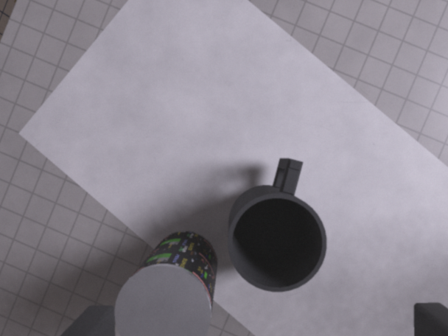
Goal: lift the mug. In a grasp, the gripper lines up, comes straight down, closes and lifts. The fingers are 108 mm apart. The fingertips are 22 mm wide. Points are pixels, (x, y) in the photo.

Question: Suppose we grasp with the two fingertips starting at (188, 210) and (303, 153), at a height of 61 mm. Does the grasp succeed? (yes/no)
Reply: yes
